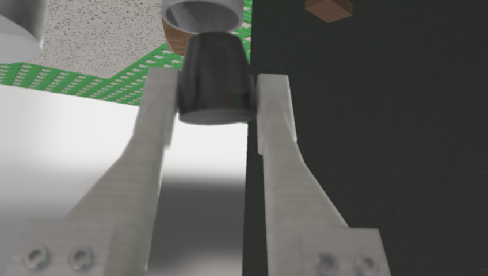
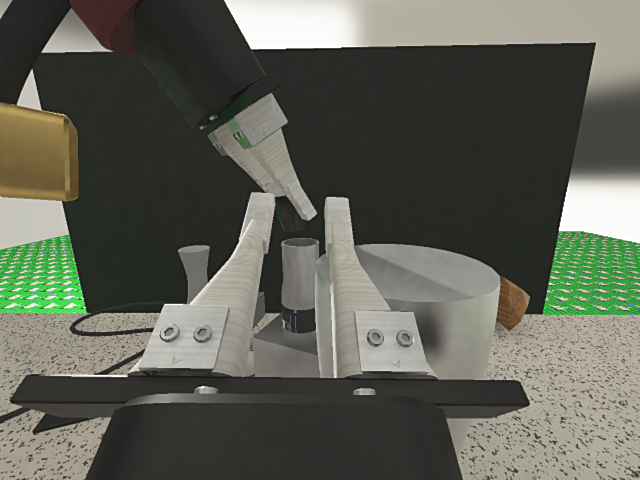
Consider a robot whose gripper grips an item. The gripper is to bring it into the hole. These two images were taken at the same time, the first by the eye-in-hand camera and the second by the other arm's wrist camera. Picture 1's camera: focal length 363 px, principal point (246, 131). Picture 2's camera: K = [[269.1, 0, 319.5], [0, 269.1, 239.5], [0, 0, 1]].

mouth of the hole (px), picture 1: (202, 18)
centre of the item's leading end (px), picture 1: (214, 43)
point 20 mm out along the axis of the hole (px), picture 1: (199, 74)
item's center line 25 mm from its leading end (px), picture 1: (218, 115)
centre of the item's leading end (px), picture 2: (295, 229)
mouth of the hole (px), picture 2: (300, 242)
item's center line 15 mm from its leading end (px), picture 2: (293, 209)
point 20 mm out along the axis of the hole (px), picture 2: (299, 216)
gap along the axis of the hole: 9.2 mm
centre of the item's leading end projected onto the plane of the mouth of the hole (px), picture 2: (295, 241)
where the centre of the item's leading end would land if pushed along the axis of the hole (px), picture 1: (215, 18)
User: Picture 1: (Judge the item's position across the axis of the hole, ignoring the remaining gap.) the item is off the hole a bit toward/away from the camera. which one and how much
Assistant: toward, 1.7 mm
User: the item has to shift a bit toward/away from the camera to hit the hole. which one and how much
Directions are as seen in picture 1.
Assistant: away, 1.7 mm
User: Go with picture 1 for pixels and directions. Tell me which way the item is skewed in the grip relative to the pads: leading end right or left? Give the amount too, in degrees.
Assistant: left, 6°
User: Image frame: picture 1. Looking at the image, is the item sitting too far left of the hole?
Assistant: No
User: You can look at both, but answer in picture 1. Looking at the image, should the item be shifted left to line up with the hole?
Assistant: Yes
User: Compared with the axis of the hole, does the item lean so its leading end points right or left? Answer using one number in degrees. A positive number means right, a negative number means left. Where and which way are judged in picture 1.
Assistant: -6
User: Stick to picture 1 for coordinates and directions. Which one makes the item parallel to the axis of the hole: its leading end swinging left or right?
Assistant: right
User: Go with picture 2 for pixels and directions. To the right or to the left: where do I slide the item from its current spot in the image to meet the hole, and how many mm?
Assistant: To the right, 3.4 mm
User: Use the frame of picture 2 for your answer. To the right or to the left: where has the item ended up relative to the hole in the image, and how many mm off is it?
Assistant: To the left, 3.4 mm
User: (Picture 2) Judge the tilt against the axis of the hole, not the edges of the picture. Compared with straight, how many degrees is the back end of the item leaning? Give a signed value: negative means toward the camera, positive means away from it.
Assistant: +4°
